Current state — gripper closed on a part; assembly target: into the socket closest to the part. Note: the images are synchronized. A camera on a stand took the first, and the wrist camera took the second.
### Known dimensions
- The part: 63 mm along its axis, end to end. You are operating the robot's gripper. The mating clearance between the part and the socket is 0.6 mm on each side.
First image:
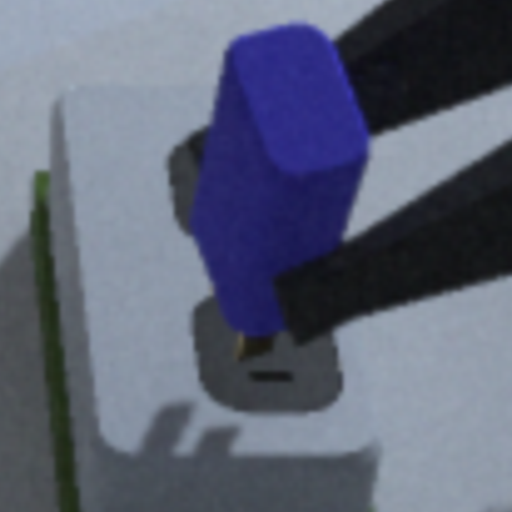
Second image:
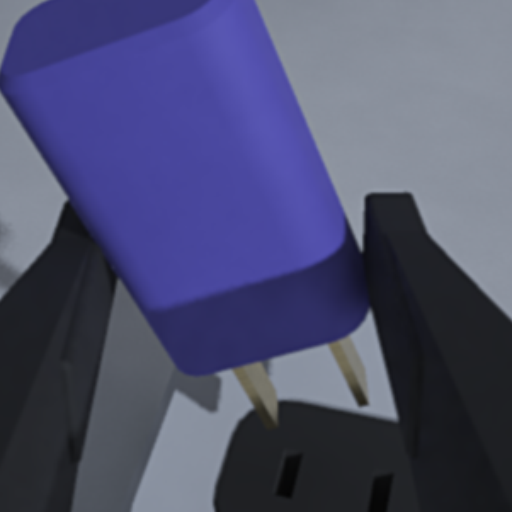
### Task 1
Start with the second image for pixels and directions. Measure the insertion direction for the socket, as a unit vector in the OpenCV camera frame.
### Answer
[0.02, 0.70, 0.71]

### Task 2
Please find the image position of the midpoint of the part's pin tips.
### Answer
[317, 401]

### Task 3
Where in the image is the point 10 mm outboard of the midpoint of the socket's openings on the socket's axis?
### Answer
[337, 443]

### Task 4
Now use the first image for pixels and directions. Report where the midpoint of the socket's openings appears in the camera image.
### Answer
[266, 351]

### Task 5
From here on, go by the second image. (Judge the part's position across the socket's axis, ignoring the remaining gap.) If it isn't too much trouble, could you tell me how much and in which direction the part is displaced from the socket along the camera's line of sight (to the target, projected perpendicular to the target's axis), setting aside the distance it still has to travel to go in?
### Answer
6 mm away from the camera

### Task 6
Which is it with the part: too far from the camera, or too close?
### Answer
Too far from the camera, 6 mm.

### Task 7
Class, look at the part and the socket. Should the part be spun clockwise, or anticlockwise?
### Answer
clockwise

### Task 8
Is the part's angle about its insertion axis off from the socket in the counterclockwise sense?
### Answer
Yes.

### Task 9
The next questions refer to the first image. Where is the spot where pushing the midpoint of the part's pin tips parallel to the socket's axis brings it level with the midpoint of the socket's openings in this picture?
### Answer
[235, 366]

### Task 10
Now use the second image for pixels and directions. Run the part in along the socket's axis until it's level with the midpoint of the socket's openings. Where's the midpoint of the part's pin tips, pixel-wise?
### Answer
[314, 440]

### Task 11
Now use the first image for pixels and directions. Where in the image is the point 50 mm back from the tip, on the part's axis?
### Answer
[285, 151]

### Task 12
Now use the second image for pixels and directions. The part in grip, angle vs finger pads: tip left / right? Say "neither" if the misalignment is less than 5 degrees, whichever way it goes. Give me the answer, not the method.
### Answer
right

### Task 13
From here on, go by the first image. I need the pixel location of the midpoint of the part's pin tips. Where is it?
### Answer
[240, 321]

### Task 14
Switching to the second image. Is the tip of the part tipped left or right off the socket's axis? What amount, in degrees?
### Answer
right, 21.1 degrees

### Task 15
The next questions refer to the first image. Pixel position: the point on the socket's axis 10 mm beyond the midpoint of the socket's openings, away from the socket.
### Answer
[272, 304]

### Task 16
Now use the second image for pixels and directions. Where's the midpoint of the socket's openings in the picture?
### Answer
[333, 483]

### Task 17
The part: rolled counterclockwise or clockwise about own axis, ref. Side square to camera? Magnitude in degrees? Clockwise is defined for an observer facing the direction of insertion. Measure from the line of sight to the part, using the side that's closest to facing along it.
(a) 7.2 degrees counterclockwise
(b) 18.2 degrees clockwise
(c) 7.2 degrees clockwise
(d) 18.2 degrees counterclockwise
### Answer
b

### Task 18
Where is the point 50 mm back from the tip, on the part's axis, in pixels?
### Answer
[165, 112]

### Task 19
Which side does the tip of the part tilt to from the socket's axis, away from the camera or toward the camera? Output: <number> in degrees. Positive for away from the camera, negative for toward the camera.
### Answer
-2.4

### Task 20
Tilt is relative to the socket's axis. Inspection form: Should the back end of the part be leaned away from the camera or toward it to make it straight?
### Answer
The back end should be leaned 2.4° toward the camera.
